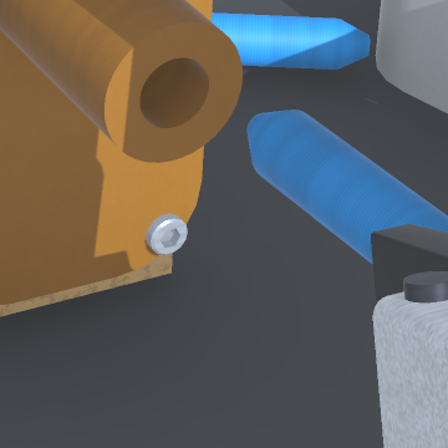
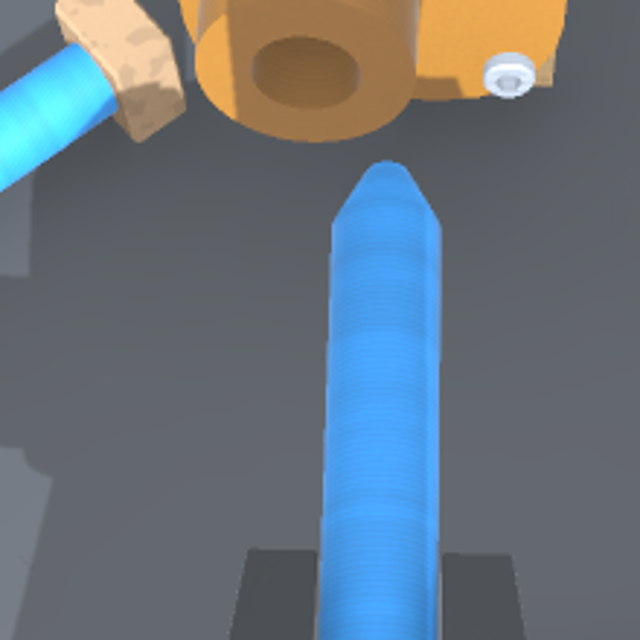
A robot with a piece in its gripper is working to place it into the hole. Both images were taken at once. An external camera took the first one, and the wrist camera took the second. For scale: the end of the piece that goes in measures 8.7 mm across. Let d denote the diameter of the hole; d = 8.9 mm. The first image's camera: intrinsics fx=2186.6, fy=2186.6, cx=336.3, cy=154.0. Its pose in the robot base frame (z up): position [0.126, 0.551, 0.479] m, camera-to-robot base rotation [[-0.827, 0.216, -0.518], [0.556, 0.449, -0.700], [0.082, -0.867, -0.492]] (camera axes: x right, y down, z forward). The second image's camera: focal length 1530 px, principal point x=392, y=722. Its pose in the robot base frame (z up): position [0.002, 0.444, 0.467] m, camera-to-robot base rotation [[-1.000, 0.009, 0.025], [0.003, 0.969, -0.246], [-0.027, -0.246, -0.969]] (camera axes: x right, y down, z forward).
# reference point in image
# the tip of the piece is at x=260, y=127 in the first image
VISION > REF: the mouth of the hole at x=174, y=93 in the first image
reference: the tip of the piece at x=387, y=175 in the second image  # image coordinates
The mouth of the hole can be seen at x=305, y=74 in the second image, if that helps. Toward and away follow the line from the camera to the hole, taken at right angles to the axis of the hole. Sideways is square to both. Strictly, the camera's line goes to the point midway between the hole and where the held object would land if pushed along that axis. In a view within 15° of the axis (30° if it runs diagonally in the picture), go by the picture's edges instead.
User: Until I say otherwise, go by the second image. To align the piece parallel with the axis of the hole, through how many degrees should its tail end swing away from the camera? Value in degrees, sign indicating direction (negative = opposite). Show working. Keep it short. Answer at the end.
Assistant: If it were straight, the piece would be seen about 56° from end-on
It's seen about 53° from end-on
Its tail end leans 56 - 53 = 3° nearer to the camera, so its tip points further from the camera
Final answer: 3
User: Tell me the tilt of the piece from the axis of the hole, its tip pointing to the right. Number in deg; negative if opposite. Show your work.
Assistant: Tip at x=387, y=175
30 mm back along its center line: x=380, y=517
If it were straight, that would be at x=373, y=526
The difference has a component of 5.4 px to the right
At about 13.35 px/mm, that's 5.4 / 13.35 = 0.4 mm
Its tail end leans asin(0.4 / 30) = 1° that way, so its tip points to the left
Final answer: -1
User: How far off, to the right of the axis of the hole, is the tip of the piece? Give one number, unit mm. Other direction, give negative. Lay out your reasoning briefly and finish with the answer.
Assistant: Tip at x=387, y=175, hole at x=305, y=74
Gap along the axis ≈ 7.9 mm
Pushed straight in, it lands at x=390, y=90
Its miss has a component of 85.7 px to the right
Scale that way ≈ 12.37 px/mm
Offset = 85.7 / 12.37 = 6.9 mm
Final answer: 6.9
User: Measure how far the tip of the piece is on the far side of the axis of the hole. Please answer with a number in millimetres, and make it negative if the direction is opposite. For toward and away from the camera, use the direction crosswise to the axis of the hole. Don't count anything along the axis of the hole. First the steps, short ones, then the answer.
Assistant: The second image: tip at x=387, y=175, hole at x=305, y=74
The first image: tip at x=260, y=127, hole at x=174, y=93
Let g be the gap along the axis, d the offset away from the second image's camera, and s the offset to the right in the second image
s ≈ 6.9 mm
In the second image it looks 6.9 mm out along the axis: 0.8 g + 0.6 d - 0.02 s = 6.9
In the first image it looks -3.8 mm across the axis (down is positive): 0.74 d - 0.68 s = -3.8
Solving: g = 7.9 mm, d = 1.2 mm
Final answer: 1.2
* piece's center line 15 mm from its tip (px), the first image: x=332, y=181
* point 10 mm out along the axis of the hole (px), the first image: x=217, y=132
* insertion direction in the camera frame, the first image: [-0.53, -0.46, 0.72]
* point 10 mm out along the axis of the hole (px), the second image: x=299, y=183
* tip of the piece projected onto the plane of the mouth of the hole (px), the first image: x=225, y=96
